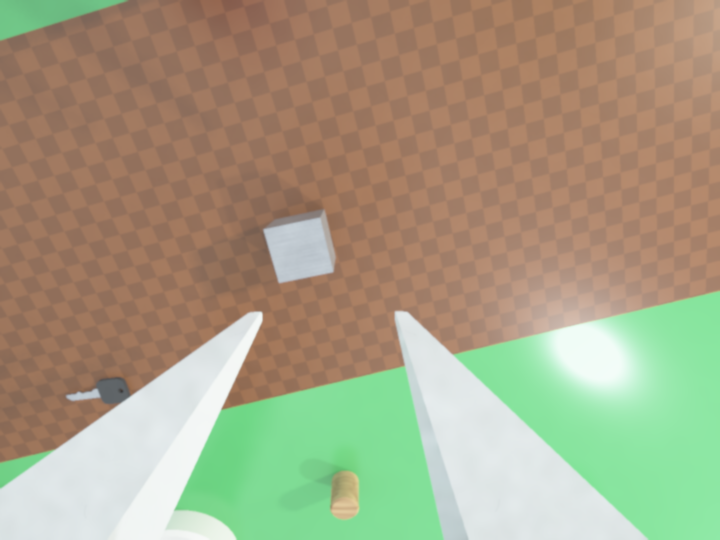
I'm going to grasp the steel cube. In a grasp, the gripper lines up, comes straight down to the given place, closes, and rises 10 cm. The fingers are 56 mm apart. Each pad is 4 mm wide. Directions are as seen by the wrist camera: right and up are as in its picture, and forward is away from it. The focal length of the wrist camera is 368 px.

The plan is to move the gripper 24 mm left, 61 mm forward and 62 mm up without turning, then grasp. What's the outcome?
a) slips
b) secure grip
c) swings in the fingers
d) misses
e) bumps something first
d

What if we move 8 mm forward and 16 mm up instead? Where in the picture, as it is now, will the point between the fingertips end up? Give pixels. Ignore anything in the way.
(330, 277)

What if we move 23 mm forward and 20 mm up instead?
(332, 268)
